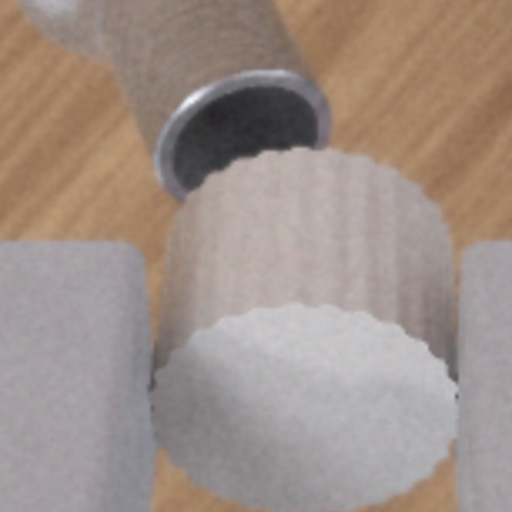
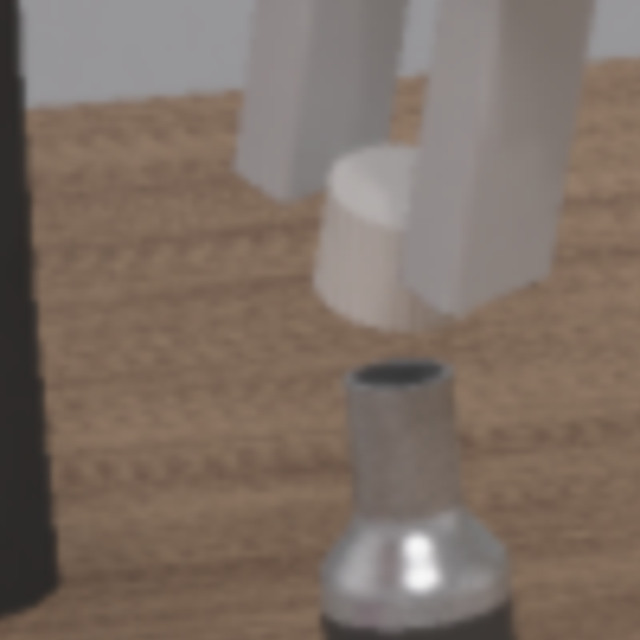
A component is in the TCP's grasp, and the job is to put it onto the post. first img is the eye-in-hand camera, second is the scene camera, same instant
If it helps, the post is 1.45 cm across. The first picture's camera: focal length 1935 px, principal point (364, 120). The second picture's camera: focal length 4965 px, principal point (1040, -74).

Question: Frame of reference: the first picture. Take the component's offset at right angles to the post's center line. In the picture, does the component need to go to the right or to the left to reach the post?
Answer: It needs to go to the left.

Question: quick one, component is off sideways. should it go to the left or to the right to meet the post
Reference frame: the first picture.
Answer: to the left

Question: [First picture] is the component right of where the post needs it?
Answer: yes

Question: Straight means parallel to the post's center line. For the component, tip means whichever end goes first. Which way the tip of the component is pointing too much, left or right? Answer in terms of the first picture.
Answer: It points too much to the right.

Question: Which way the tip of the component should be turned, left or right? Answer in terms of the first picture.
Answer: It should be turned to the left.

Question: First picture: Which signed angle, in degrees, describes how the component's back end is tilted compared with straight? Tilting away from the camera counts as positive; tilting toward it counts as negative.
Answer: -9°

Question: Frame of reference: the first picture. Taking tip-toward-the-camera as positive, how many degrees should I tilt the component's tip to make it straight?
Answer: 9 degrees

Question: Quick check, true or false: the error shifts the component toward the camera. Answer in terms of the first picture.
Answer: False

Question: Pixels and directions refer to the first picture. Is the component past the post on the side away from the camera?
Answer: Yes

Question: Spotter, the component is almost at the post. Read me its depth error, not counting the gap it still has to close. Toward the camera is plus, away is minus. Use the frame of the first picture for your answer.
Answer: -2 mm
